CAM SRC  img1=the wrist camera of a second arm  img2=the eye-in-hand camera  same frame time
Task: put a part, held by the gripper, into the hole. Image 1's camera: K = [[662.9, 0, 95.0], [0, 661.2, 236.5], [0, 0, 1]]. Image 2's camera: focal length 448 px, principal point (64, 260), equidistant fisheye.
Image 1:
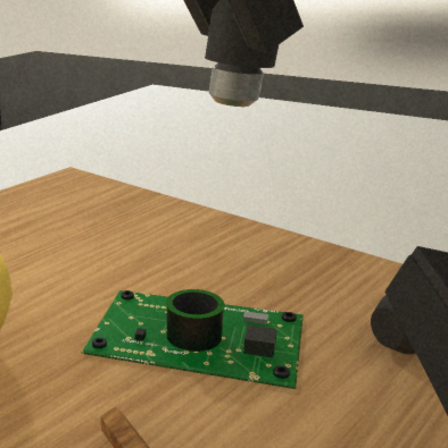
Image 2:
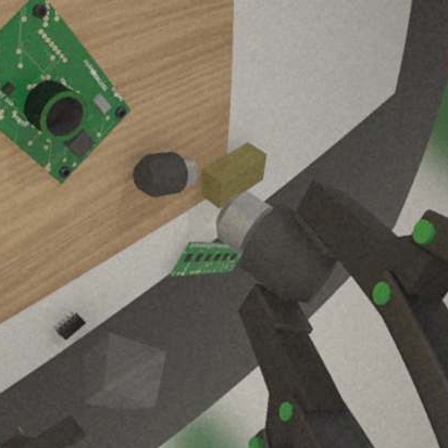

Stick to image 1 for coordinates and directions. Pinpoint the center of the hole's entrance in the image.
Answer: (195, 303)
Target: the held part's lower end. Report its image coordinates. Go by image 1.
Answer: (232, 103)
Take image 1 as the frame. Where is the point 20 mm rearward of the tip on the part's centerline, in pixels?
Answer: (242, 43)
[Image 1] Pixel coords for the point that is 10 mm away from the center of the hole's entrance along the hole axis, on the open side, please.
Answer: (195, 280)
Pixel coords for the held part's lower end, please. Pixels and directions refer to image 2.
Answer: (227, 210)
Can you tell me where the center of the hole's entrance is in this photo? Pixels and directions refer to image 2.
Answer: (64, 116)
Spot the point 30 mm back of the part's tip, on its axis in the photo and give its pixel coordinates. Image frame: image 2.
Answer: (305, 267)
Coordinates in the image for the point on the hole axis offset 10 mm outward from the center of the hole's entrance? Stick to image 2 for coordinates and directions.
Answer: (78, 126)
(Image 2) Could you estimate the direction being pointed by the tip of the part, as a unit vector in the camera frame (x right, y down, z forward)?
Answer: [-0.62, -0.58, 0.53]
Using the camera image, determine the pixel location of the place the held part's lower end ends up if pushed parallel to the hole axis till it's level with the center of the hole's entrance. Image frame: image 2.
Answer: (90, 113)
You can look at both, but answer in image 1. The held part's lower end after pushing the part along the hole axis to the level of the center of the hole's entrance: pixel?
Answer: (222, 295)
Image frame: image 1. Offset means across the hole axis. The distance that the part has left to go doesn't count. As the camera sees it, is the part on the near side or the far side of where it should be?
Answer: the far side
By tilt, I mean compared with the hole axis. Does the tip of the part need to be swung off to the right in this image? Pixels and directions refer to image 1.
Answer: Yes.
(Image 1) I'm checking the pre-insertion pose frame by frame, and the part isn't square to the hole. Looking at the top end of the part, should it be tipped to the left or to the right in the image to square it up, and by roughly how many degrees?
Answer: To the left, about 7°
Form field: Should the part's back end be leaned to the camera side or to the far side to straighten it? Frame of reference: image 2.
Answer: The back end should be leaned 7° to the camera side.
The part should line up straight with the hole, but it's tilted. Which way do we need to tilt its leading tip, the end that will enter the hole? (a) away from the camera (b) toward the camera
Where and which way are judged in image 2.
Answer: a
